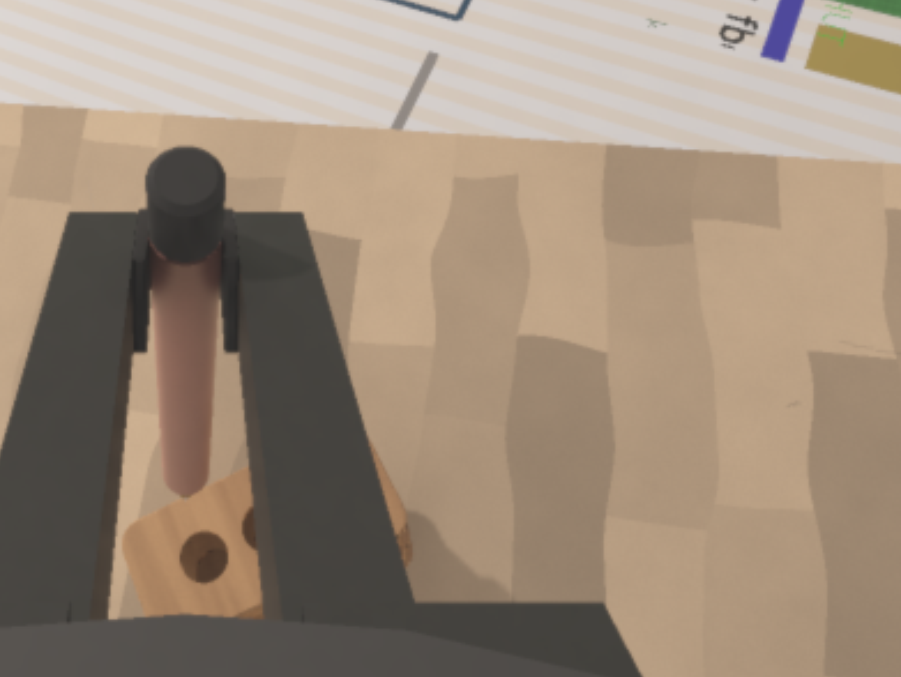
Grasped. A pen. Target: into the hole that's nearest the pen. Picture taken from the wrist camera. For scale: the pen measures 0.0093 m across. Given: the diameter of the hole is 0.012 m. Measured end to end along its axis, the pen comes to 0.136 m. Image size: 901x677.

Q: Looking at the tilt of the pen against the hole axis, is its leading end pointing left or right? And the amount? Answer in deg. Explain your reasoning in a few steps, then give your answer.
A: Leading end at [185, 498]
50 mm back along its center line: [185, 421]
If it were straight, that would be at [128, 425]
The difference has a component of 56.2 px right
At about 5.59 px/mm, that's 56.2 / 5.59 = 10.1 mm
Its tail end leans asin(10.1 / 50) = 12° that way, so its leading end points left
=> Left, 12°
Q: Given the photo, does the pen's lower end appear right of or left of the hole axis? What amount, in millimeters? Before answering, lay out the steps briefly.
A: Leading end at [185, 498], hole at [204, 556]
Gap along the axis ≈ 45.0 mm
Pushed straight in, it lands at [223, 546]
Its miss has a component of 19.3 px right
Scale that way ≈ 4.08 px/mm
Offset = 19.3 / 4.08 = 4.7 mm
=> Right, 4.7 mm
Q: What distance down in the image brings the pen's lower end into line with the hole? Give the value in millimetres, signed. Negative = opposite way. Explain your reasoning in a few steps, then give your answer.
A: Leading end at [185, 498], hole at [204, 556]
Gap along the axis ≈ 45.0 mm
Pushed straight in, it lands at [223, 546]
Its miss has a component of 9.8 px up in the image
Scale that way ≈ 4.38 px/mm
Offset = 9.8 / 4.38 = 2.2 mm
=> 2.2
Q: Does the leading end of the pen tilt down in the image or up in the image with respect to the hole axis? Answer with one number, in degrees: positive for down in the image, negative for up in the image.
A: 0
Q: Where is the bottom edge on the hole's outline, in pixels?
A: [204, 583]
